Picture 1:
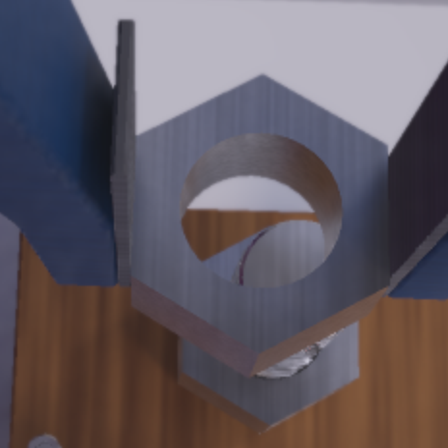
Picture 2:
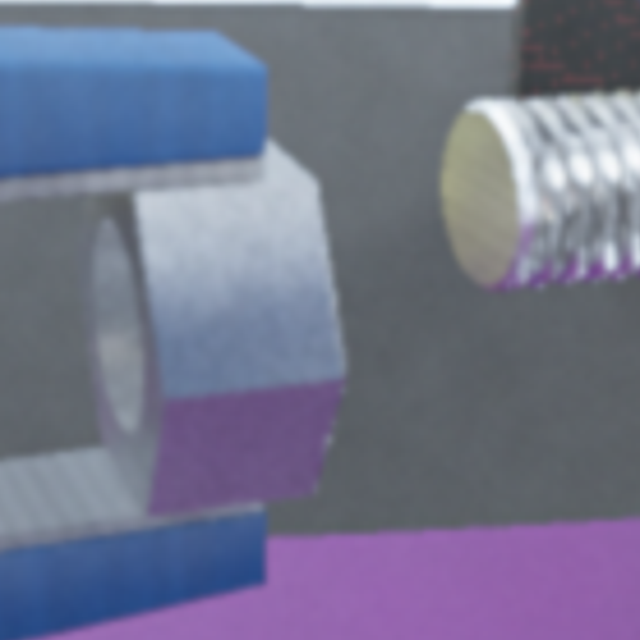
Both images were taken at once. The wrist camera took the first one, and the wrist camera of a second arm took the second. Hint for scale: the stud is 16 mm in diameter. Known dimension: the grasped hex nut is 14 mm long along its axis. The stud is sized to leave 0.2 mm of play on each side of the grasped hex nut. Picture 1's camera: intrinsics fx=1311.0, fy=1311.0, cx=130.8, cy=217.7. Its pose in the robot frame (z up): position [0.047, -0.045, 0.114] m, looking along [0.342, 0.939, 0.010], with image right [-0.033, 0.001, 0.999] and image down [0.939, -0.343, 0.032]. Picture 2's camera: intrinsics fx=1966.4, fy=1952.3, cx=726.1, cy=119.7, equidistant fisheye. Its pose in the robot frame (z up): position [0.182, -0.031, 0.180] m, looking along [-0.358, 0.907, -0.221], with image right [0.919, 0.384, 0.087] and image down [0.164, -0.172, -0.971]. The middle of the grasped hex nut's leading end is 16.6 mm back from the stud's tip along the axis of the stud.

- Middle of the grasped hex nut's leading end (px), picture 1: (250, 246)
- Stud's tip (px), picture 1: (301, 279)
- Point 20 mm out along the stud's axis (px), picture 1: (328, 241)
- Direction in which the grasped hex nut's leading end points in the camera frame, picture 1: [0.01, 0.30, 0.96]
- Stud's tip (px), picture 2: (480, 196)
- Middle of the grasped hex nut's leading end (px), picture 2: (285, 309)
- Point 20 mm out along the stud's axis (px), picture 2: (246, 214)
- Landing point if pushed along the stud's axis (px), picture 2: (474, 290)
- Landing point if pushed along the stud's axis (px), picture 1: (236, 277)

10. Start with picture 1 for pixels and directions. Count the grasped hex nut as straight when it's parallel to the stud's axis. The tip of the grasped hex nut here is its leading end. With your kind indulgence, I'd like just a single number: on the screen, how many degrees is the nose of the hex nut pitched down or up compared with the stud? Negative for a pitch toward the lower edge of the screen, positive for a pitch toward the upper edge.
-3°

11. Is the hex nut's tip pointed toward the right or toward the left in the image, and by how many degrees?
Toward the right, 2°

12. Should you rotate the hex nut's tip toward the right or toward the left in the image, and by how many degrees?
Toward the left, 2°
